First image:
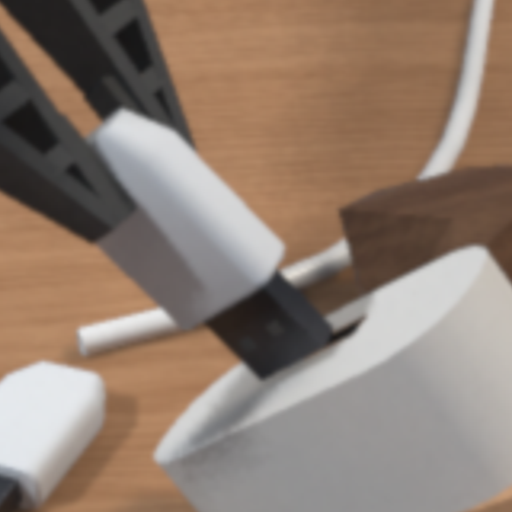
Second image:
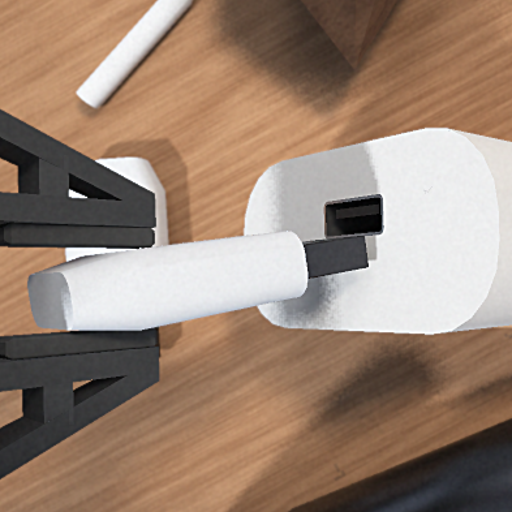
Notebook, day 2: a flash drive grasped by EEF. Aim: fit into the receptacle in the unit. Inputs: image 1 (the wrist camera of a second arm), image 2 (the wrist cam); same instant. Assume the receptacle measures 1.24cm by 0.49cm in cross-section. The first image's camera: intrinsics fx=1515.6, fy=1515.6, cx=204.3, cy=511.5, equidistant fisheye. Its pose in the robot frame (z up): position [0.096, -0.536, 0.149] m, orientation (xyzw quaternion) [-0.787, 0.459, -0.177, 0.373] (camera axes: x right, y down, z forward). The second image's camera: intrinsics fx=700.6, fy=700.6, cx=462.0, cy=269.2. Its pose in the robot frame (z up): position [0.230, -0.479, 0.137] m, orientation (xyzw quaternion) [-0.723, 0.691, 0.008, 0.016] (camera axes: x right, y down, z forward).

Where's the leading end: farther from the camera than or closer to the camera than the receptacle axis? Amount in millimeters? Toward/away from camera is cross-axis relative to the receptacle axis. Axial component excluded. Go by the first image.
closer, 3 mm
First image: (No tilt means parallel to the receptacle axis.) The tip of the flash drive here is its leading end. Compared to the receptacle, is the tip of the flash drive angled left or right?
Right.
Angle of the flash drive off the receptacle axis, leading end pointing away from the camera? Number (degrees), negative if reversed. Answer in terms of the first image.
5
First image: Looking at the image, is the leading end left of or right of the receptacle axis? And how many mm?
left, 4 mm
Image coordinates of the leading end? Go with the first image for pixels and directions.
(297, 355)
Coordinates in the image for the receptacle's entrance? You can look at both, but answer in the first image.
(325, 342)
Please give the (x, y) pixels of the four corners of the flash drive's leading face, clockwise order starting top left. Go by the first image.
(272, 361), (335, 327), (324, 349), (260, 383)
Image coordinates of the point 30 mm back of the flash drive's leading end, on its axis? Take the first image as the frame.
(133, 189)
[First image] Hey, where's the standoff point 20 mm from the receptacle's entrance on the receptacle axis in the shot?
(231, 221)
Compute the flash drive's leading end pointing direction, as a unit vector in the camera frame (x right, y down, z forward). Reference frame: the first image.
[0.68, 0.65, 0.34]
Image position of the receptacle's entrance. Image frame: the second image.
(352, 217)
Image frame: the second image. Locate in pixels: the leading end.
(341, 253)
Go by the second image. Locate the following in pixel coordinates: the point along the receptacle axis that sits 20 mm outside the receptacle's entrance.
(227, 210)
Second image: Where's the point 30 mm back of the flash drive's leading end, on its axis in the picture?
(130, 287)
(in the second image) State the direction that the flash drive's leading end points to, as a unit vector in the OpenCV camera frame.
[0.66, -0.15, 0.73]
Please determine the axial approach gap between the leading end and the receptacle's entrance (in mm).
2 mm
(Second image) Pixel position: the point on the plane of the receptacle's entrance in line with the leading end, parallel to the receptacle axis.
(350, 253)
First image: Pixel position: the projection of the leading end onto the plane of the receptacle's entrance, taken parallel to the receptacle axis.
(305, 366)
